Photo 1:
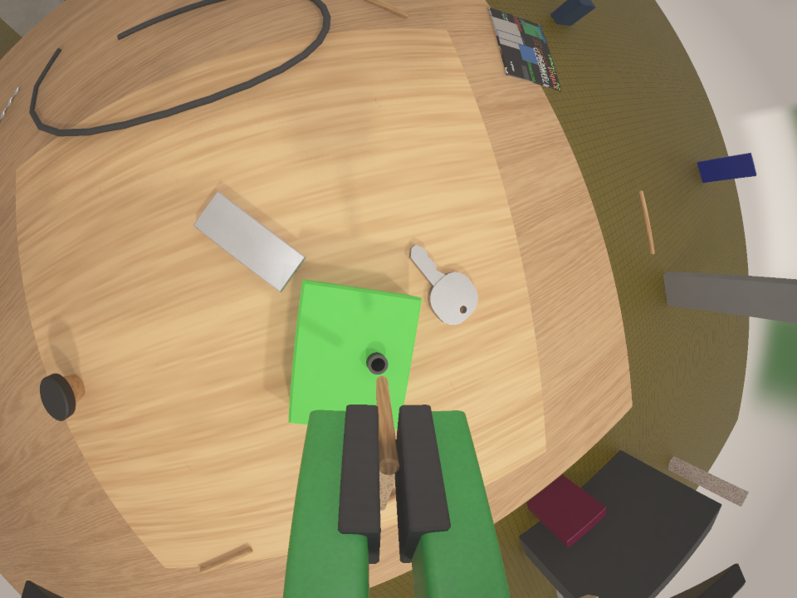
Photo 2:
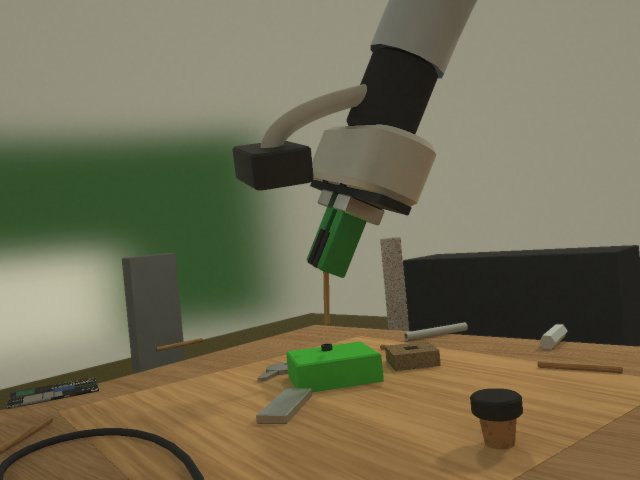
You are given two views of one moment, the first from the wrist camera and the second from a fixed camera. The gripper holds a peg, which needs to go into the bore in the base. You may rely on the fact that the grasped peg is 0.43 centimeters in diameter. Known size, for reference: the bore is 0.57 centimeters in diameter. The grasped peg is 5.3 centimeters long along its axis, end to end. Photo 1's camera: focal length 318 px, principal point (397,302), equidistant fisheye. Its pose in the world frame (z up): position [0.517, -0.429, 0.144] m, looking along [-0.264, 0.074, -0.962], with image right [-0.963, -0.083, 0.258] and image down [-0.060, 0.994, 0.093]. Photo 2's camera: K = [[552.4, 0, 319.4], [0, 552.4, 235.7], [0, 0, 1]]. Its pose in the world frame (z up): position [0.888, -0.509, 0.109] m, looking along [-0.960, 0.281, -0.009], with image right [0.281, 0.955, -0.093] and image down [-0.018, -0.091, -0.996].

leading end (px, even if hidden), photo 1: (381,381)
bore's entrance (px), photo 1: (378,364)
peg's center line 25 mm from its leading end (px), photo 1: (384,411)
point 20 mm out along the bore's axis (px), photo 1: (390,381)
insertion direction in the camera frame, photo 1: [-0.26, -0.09, 0.96]
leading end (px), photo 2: (327,323)
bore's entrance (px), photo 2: (326,344)
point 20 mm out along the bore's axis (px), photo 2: (324,318)
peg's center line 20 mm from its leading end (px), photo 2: (326,297)
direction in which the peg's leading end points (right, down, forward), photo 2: [0.02, 0.98, 0.18]
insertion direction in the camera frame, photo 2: [0.09, 1.00, 0.01]
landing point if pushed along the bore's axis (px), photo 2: (329,344)
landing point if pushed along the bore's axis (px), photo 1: (373,368)
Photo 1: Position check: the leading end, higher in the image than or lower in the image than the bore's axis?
lower
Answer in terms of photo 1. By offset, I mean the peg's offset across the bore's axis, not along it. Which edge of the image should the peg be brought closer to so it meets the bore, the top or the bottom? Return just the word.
top
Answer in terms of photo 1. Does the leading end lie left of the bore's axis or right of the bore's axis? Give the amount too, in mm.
left, 2.0 mm
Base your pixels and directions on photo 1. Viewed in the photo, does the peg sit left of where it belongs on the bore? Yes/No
Yes
